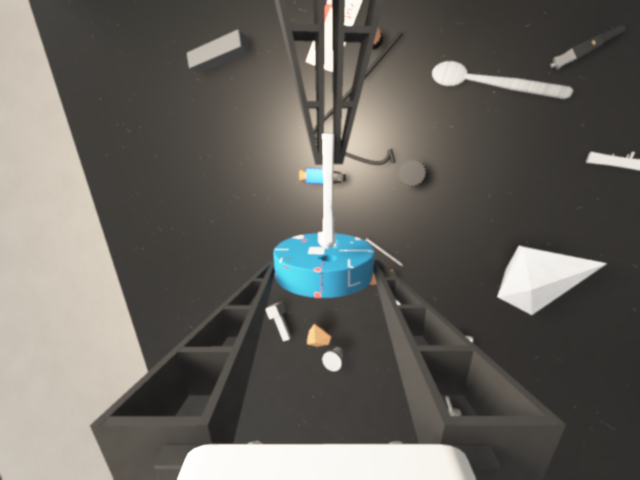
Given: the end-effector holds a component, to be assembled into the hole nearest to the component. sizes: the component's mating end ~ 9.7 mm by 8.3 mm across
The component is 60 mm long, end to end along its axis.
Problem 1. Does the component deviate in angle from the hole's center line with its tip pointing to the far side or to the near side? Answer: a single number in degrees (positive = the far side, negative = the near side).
0
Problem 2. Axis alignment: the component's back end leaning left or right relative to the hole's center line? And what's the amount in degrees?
0°
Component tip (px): x=328, y=247
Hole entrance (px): x=328, y=258
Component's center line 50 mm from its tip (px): x=328, y=154
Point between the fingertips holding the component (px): x=328, y=164
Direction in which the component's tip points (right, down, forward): [0.01, 0.94, 0.34]
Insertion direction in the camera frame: [0.01, 0.94, 0.34]
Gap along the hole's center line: 6.7 mm
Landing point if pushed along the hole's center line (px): x=328, y=258
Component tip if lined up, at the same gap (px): x=328, y=247
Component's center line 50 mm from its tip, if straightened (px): x=328, y=154
